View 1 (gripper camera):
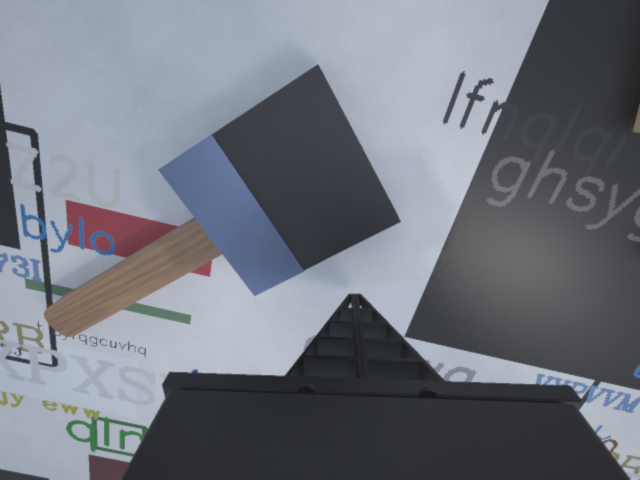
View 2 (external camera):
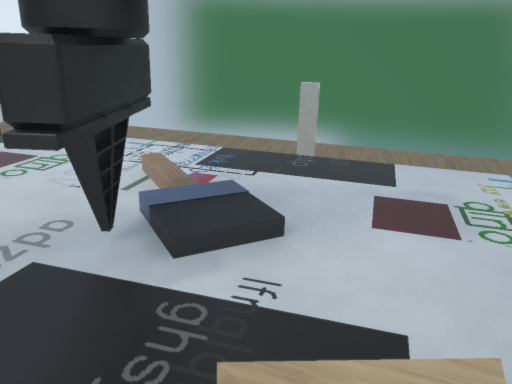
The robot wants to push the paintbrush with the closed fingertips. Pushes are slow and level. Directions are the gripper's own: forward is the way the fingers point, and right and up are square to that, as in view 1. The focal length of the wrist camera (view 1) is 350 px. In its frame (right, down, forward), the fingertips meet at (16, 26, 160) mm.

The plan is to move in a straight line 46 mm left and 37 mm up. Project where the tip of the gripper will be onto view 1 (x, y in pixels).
(248, 219)

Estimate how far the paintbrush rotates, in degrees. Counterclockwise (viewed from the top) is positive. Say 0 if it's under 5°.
7
